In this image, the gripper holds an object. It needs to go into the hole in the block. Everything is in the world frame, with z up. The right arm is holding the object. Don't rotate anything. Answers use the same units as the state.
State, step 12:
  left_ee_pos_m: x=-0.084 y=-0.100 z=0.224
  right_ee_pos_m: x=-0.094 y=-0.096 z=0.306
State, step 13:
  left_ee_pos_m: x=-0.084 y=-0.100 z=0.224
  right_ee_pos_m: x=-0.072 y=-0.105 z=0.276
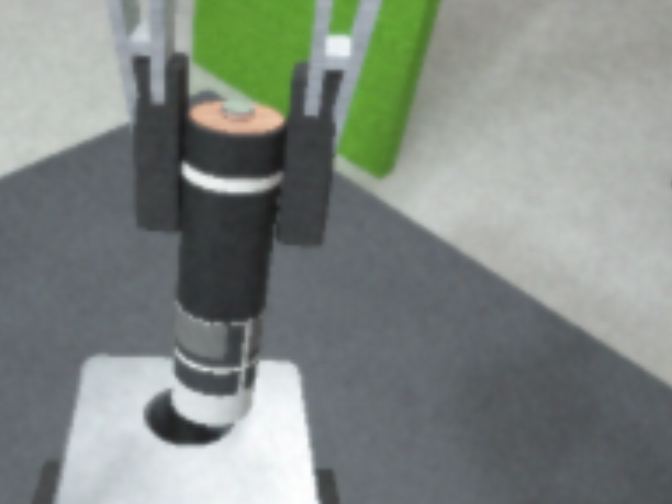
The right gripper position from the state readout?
x=-0.072 y=-0.105 z=0.276
